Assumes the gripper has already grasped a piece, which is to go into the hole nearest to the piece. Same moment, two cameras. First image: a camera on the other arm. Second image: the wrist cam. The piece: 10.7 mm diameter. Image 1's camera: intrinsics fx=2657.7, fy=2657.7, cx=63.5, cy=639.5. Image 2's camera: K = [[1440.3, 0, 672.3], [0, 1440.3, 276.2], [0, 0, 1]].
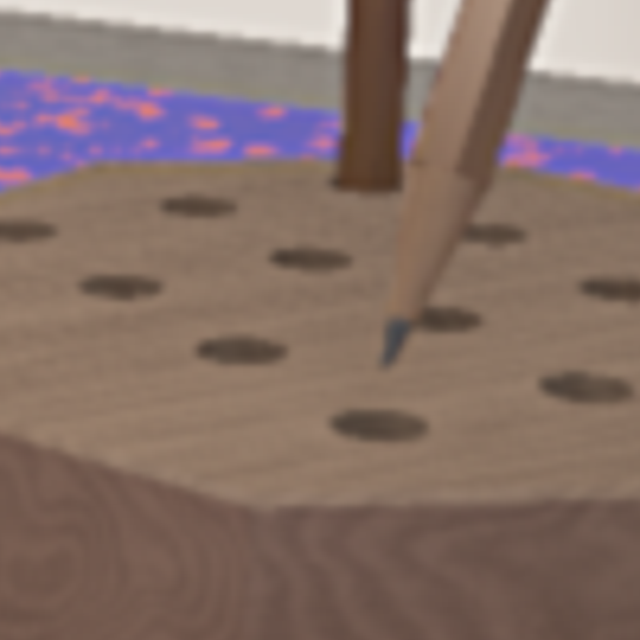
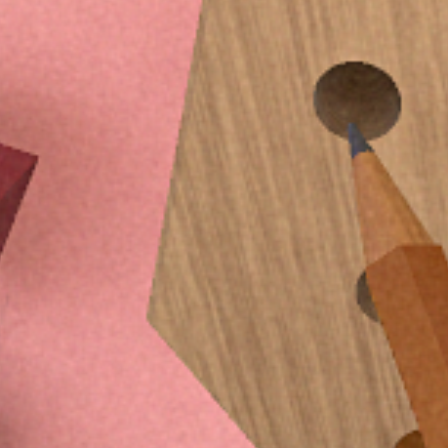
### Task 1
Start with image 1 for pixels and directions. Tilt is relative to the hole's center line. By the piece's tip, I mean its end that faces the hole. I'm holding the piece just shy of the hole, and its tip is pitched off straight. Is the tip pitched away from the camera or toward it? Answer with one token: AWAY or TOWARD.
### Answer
TOWARD

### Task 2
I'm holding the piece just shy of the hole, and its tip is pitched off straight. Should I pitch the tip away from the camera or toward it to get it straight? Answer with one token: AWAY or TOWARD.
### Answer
AWAY

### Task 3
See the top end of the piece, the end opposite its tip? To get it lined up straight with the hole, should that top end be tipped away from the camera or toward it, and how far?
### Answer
Toward the camera, 32 degrees.

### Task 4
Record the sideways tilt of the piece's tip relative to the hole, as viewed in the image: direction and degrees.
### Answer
Left, 14°

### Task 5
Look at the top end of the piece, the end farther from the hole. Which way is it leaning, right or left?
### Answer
Right

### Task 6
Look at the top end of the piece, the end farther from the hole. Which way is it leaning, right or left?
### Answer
Right
